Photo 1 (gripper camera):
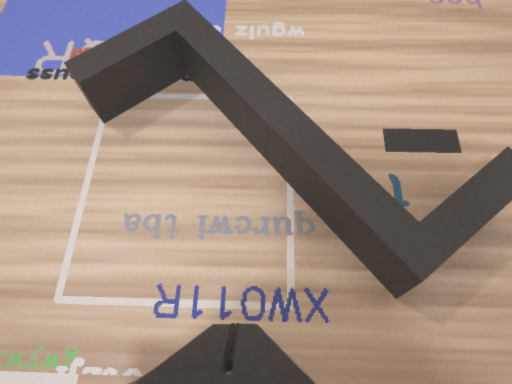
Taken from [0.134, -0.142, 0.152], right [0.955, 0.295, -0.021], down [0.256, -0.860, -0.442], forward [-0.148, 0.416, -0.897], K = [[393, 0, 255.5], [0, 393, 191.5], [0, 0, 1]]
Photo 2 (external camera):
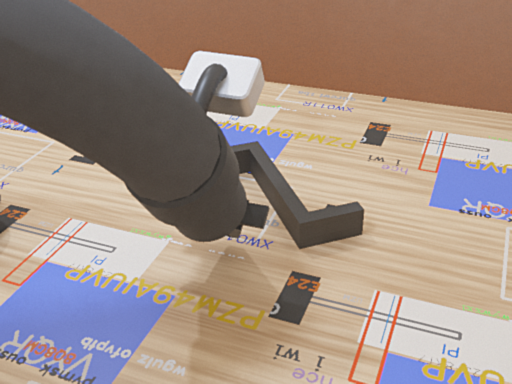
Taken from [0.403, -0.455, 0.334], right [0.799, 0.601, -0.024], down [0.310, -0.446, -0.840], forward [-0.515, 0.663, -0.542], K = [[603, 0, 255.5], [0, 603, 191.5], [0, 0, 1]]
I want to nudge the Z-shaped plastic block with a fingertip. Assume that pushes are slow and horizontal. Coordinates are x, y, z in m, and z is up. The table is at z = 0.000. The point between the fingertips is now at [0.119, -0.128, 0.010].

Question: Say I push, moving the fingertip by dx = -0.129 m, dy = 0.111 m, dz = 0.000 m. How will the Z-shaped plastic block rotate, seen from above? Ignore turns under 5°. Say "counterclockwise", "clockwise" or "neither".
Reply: clockwise

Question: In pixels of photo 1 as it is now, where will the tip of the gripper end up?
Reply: [65, 33]

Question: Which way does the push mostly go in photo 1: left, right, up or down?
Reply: up

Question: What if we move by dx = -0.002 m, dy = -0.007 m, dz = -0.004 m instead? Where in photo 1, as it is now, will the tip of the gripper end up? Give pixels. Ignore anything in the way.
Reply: [222, 347]

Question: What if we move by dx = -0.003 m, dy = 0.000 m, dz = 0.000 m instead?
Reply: [226, 325]

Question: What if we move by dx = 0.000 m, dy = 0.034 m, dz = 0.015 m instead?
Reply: [263, 224]

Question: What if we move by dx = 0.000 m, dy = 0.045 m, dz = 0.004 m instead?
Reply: [271, 208]

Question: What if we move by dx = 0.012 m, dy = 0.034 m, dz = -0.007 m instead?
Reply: [294, 252]
